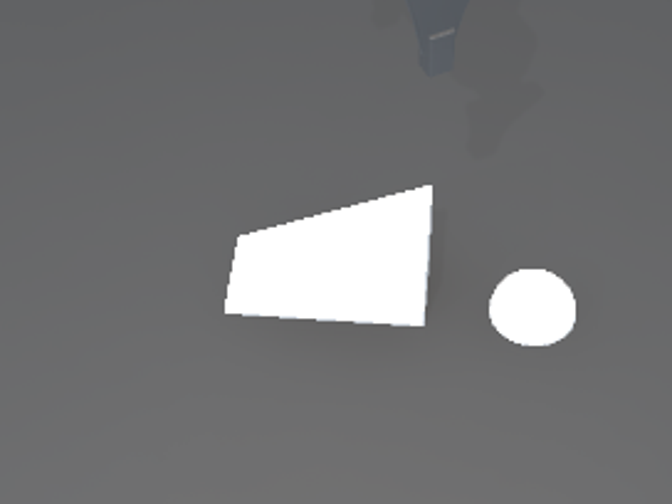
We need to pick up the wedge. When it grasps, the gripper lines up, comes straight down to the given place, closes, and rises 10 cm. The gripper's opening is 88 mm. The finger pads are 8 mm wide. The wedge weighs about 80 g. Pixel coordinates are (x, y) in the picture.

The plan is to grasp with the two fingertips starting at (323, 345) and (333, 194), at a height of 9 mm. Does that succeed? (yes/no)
yes
